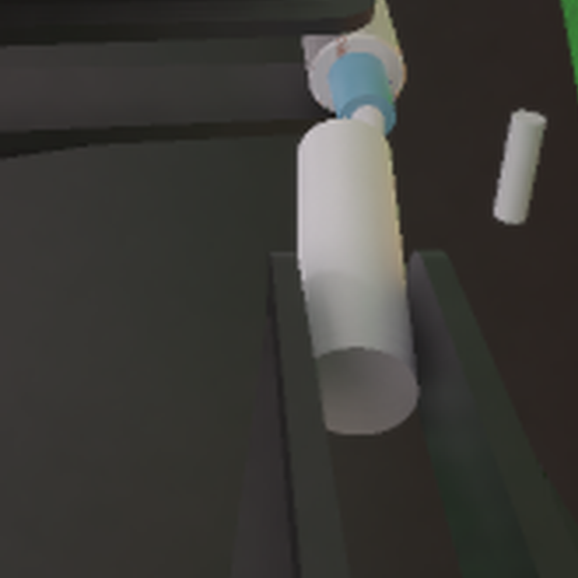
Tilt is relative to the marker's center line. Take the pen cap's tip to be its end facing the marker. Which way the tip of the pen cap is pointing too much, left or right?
It points too much to the right.
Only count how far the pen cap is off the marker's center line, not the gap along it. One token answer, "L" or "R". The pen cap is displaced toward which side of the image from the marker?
L
